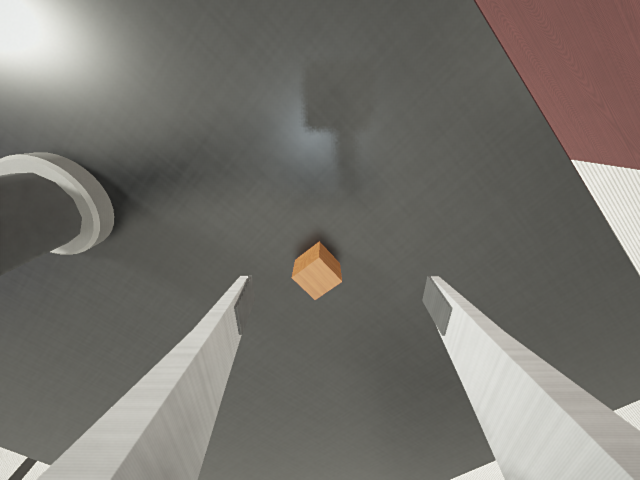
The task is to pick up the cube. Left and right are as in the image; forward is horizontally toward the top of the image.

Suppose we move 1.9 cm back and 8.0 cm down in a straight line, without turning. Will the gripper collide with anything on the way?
No.
